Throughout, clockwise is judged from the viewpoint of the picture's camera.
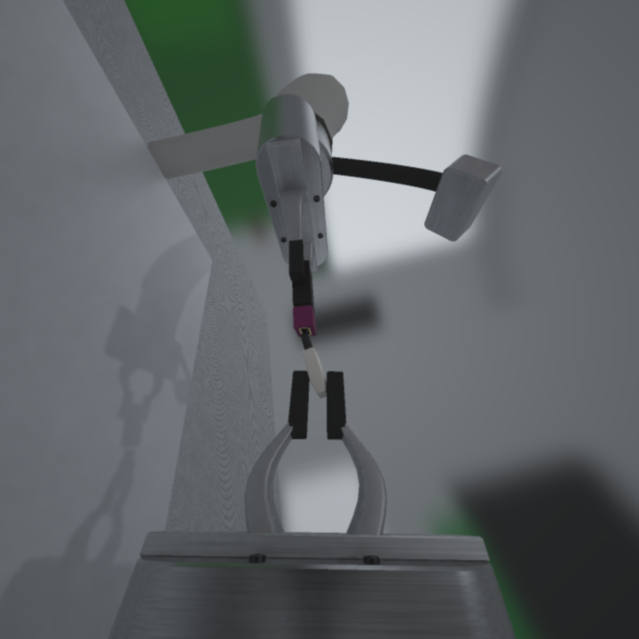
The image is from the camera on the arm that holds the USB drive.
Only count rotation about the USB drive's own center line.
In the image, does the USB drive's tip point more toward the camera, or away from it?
Away
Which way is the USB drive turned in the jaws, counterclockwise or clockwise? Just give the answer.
Counterclockwise
